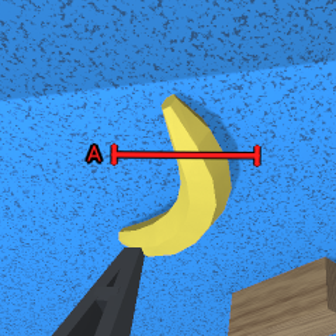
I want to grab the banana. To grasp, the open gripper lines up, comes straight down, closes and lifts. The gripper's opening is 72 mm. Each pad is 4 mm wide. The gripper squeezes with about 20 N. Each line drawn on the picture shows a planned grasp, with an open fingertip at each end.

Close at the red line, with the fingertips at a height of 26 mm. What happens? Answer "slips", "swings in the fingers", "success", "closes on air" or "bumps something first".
closes on air
